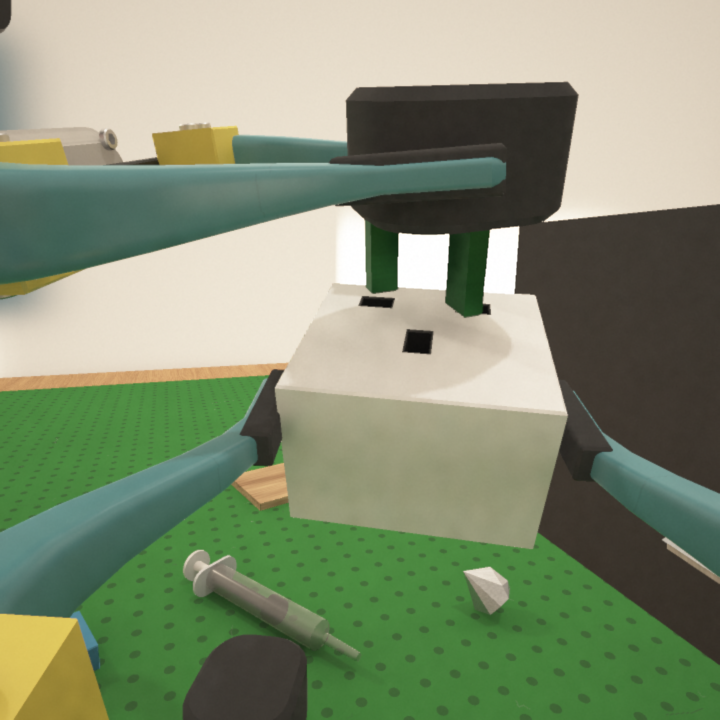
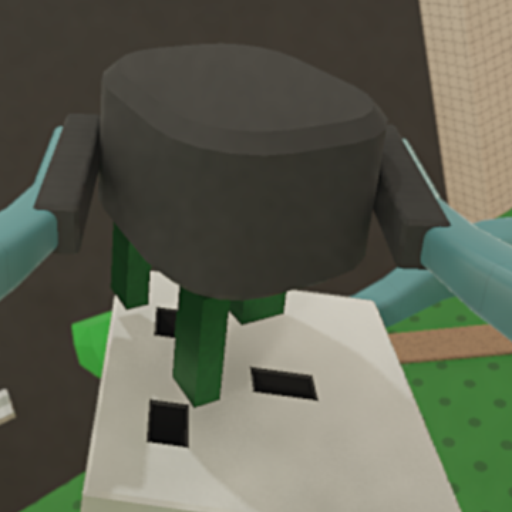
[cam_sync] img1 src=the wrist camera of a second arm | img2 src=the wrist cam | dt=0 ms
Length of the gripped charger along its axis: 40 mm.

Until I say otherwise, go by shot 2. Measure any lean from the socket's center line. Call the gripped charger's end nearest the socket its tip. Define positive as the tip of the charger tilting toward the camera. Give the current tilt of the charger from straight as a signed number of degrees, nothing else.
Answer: -2

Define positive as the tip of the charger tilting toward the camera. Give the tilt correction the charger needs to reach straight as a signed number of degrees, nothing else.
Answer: 2

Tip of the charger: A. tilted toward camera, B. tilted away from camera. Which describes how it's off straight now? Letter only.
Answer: B

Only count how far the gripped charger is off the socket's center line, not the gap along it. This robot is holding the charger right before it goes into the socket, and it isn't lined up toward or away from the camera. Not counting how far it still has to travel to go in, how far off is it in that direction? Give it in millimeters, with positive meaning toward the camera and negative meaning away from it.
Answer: -4.1 mm

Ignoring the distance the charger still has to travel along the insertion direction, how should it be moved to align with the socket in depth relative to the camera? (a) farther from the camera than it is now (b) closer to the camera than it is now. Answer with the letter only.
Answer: b

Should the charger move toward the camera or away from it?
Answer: toward

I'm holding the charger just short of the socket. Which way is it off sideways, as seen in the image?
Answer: Left.

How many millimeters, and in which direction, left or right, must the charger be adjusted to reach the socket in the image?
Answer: 4.1 mm, right

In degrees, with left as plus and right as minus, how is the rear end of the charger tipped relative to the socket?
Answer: +3°

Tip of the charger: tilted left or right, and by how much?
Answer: Right by 3°

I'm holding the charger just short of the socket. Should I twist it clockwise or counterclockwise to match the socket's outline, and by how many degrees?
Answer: Clockwise, 29 degrees.

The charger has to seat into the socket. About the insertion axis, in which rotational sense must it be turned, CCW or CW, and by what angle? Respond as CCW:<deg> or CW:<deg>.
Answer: CW:29

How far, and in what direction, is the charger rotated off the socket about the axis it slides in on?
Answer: 29 degrees counterclockwise
